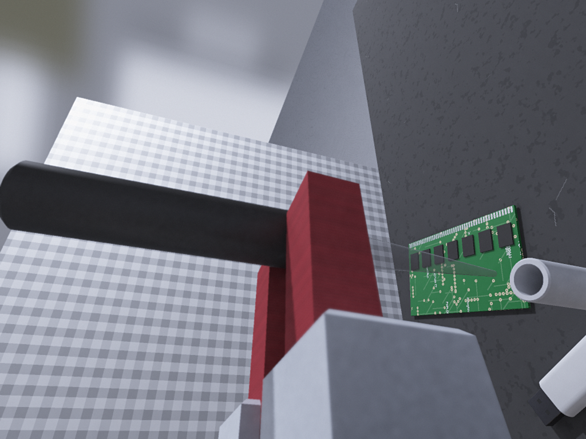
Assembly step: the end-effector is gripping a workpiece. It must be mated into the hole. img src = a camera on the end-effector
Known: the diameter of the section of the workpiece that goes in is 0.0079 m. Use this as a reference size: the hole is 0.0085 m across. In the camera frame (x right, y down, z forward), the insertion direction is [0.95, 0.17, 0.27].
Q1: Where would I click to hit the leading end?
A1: [494, 273]

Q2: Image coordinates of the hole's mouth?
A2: [527, 279]

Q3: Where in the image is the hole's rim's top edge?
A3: [529, 263]

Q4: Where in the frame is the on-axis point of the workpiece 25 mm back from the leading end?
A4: [411, 260]

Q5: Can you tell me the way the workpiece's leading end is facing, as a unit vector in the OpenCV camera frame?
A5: [0.95, 0.17, 0.27]

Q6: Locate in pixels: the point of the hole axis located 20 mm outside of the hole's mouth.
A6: [467, 269]

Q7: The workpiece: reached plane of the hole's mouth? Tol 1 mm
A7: no

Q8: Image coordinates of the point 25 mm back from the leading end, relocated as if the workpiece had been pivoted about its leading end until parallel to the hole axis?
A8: [411, 260]

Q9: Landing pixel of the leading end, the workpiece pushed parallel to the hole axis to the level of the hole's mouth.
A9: [528, 279]
